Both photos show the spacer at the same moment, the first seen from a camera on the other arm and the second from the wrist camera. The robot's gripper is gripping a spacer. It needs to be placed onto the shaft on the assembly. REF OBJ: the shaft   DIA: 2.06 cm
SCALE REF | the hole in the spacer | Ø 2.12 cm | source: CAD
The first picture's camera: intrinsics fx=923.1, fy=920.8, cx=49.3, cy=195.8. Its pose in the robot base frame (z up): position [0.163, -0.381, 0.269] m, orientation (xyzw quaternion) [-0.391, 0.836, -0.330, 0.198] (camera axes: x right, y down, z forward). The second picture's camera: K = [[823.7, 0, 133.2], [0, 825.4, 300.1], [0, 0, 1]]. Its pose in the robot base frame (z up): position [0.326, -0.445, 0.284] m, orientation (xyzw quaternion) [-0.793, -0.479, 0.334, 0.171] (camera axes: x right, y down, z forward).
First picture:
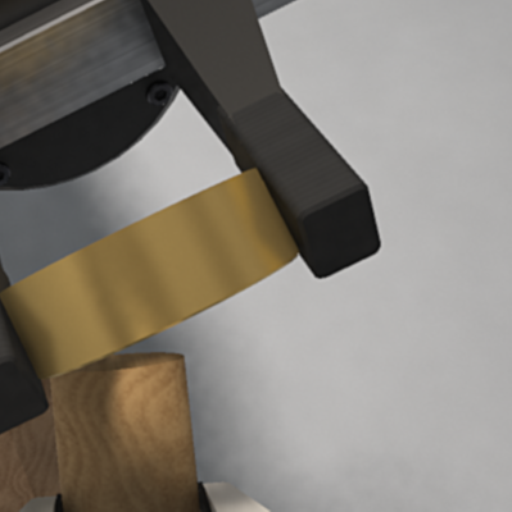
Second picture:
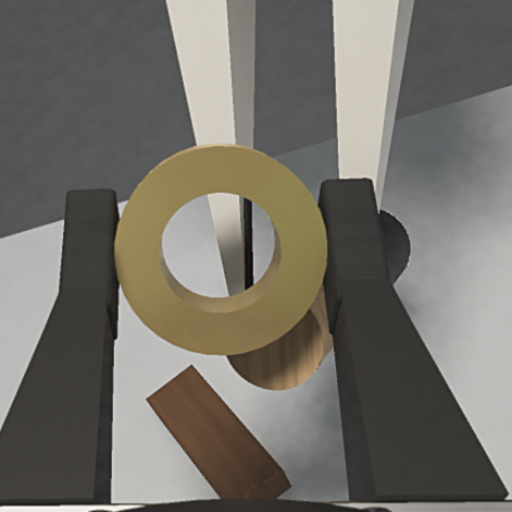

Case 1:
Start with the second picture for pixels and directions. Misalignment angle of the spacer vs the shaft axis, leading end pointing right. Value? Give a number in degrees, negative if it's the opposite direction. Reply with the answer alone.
-21
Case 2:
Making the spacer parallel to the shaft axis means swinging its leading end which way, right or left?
right
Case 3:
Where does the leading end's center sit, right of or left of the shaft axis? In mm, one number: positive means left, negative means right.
9.0
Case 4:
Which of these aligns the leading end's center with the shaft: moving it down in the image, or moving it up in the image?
down
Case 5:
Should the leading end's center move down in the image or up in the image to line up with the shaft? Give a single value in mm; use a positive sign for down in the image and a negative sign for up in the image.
20.1
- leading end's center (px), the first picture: (168, 316)
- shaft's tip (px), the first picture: (116, 361)
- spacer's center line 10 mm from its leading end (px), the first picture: (133, 246)
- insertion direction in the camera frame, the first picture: [0.10, 0.99, -0.07]
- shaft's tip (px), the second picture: (271, 340)
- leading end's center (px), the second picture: (218, 242)
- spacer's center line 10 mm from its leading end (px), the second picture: (219, 251)
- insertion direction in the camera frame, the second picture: [0.42, -0.22, 0.88]
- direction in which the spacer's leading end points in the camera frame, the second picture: [0.07, -0.23, 0.97]
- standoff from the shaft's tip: 7.6 mm
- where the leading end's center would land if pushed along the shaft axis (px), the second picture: (230, 236)
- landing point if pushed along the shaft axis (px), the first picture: (174, 374)
